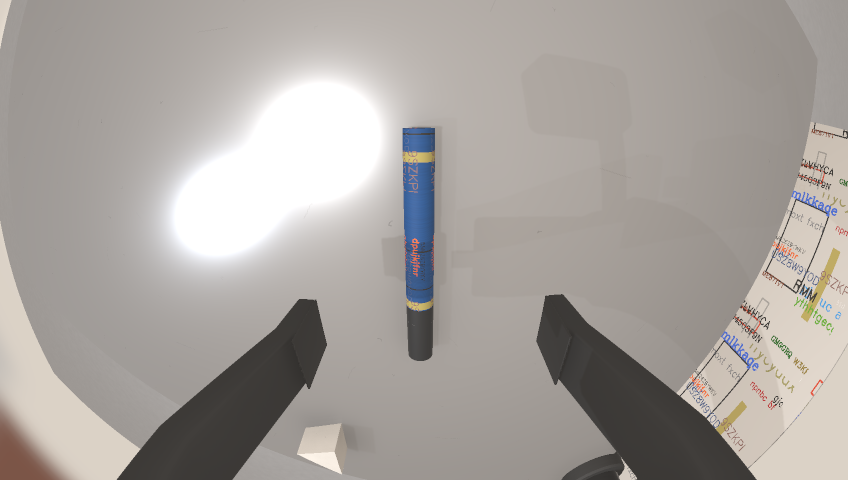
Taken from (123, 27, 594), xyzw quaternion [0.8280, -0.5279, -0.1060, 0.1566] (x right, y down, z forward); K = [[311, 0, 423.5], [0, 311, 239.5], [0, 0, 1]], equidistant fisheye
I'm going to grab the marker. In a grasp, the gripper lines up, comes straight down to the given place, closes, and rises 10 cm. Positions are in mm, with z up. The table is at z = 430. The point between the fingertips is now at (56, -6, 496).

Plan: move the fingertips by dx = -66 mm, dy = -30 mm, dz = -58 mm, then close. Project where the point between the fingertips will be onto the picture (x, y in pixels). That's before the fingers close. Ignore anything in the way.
(427, 357)

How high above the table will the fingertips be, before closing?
8 mm

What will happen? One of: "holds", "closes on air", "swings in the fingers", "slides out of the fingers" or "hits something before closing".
holds
